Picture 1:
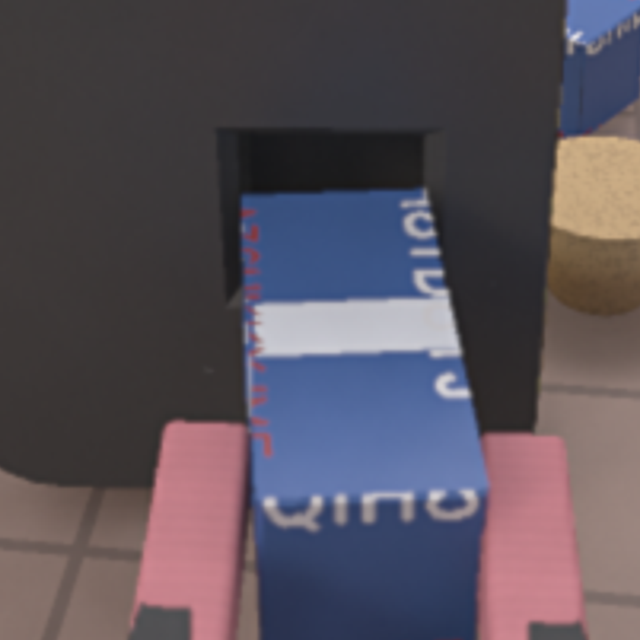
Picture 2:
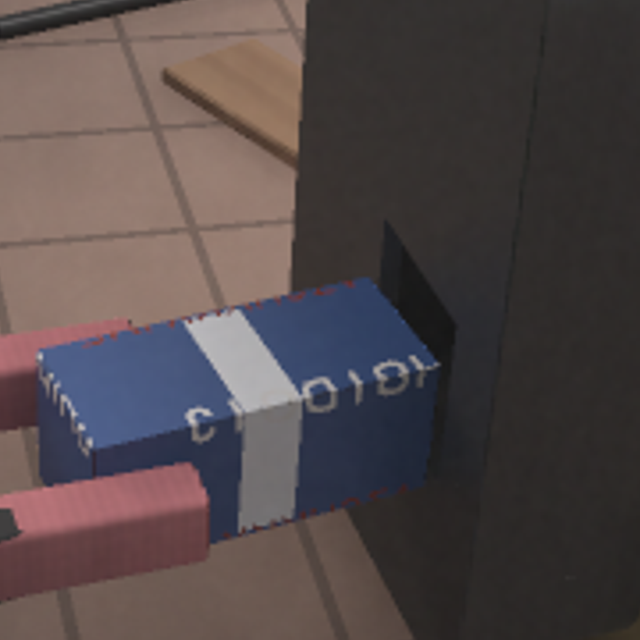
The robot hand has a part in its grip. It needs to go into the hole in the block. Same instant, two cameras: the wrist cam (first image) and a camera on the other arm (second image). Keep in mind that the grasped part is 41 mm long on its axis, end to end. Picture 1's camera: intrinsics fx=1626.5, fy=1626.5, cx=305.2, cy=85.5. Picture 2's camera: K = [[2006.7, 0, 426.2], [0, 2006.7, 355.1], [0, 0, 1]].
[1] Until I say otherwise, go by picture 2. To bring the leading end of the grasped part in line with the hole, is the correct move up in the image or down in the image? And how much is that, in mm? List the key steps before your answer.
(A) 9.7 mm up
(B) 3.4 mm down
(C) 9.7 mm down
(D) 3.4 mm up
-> Tip at (399, 380), hole at (411, 348)
Gap along the axis ≈ 1.1 mm
Pushed straight in, it lands at (408, 379)
Its miss has a component of 29.4 px down in the image
Scale that way ≈ 8.57 px/mm
Offset = 29.4 / 8.57 = 3.4 mm
Final answer: D
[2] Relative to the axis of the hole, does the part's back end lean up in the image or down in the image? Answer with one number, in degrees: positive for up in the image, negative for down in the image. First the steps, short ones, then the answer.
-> Tip at (399, 380)
30 mm back along its center line: (159, 439)
If it were straight, that would be at (149, 421)
The difference has a component of 19.2 px down in the image
At about 8.98 px/mm, that's 19.2 / 8.98 = 2.1 mm
Its back end leans asin(2.1 / 30) = 4° that way, so its tip points up in the image
Final answer: -4
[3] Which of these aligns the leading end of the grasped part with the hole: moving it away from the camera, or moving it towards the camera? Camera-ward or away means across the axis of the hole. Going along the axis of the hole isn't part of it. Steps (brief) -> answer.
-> Picture 2: tip at (399, 380), hole at (411, 348)
Picture 1: tip at (332, 263), hole at (331, 221)
Let g be the gap along the axis, d the offset away from picture 2's camera, and s the offset downward in picture 2
s ≈ 3.4 mm
In picture 2 it looks 2.0 mm out along the axis: 0.94 g + 0.34 d = 2.0
In picture 1 it looks 0.3 mm across the axis (right is positive): -0.74 d + 0.68 s = 0.3
Solving: g = 1.1 mm, d = 2.7 mm
Final answer: Towards
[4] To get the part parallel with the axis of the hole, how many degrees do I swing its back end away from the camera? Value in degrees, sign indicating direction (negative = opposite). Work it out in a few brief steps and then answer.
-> Tip at (399, 380)
30 mm back along its center line: (159, 439)
If it were straight, that would be at (149, 421)
The difference has a component of 5.0 px towards the camera
At about 1.92 px/mm, that's 5.0 / 1.92 = 2.6 mm
Its back end leans asin(2.6 / 30) = 5° that way, so its tip points away from the camera
Final answer: 5
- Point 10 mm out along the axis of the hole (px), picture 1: (327, 284)
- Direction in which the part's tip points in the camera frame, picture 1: [-0.06, -0.52, 0.85]
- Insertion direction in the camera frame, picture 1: [0.05, -0.52, 0.85]
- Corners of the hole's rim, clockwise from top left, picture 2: (389, 238), (448, 329), (433, 460), (377, 366)
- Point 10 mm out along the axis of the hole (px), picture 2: (329, 361)
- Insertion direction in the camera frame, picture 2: [0.93, -0.15, 0.34]
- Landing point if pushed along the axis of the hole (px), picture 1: (332, 257)
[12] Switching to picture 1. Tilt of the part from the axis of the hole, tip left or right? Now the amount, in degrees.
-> Left, 6°
